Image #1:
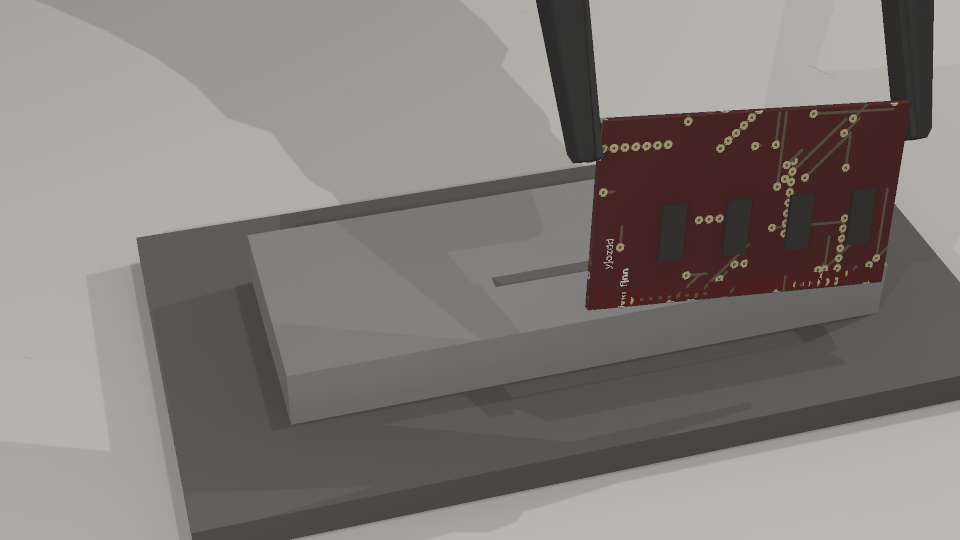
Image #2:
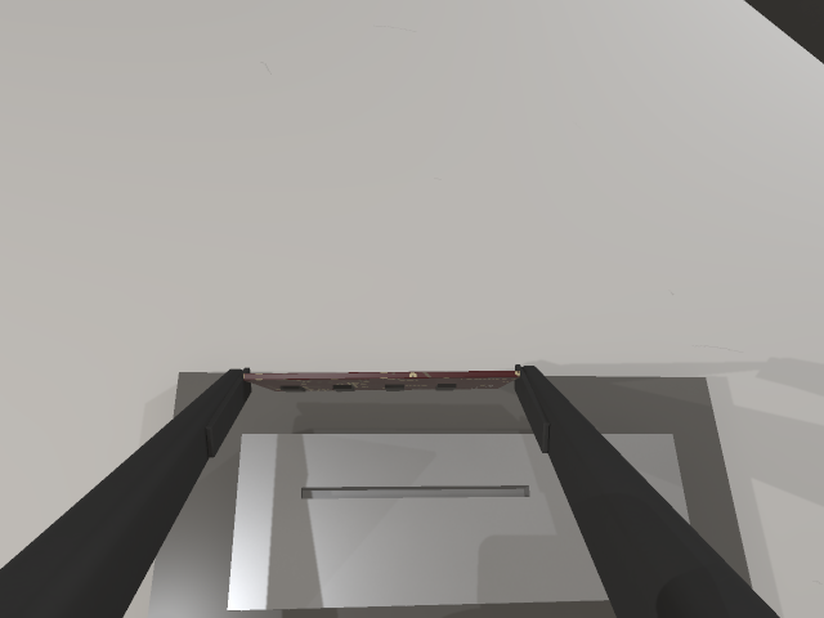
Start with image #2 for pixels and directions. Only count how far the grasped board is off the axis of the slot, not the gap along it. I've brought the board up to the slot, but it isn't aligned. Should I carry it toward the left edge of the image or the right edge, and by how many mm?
The right edge, 10.4 mm
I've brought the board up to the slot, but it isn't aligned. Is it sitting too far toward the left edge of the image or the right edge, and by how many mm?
The left edge, 10.4 mm
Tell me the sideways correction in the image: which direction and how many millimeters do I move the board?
Right, 10.4 mm
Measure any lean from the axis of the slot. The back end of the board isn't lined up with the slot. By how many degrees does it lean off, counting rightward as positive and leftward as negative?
-5°
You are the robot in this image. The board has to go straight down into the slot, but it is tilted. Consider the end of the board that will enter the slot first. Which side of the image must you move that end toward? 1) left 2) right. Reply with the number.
1
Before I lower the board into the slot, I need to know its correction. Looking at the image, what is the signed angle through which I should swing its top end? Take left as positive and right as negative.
-5°
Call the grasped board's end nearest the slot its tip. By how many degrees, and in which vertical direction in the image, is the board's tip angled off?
14° up
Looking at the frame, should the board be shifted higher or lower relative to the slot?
Lower
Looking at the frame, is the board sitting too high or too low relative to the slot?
Too high
